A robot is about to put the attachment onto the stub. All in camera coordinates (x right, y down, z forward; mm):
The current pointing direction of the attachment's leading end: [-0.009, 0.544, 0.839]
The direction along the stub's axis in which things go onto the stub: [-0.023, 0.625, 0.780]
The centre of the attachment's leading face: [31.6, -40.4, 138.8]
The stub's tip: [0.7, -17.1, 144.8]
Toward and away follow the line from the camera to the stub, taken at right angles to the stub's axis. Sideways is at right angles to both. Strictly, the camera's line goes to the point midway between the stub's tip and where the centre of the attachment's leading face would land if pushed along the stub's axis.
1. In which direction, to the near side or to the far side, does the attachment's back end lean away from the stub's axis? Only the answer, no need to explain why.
near side
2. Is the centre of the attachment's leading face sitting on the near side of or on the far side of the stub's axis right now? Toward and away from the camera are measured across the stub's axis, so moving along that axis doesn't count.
far side
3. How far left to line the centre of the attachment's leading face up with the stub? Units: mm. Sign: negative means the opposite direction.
27.7
